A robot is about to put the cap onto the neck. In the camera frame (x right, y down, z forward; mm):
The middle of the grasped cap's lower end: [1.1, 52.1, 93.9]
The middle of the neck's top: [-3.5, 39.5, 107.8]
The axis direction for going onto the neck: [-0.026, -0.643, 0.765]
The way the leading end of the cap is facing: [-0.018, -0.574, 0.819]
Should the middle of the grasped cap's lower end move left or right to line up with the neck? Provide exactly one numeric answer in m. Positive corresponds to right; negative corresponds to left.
-0.0041

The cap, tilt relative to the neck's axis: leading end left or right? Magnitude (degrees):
0 degrees

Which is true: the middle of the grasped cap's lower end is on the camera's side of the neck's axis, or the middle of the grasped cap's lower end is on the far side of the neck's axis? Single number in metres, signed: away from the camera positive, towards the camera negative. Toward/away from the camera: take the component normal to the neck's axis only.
0.0008

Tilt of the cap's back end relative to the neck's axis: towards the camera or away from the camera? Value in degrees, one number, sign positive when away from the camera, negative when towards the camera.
-5
